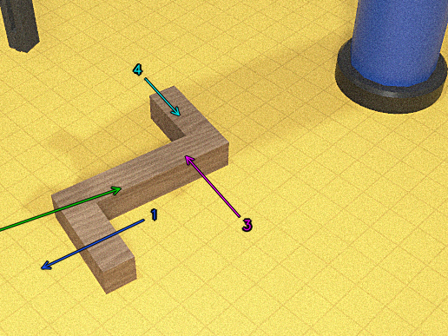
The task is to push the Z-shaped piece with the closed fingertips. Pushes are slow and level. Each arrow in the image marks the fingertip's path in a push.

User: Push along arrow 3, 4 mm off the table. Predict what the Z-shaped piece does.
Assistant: It slides, and turns counterclockwise by about 15° (seen from above).
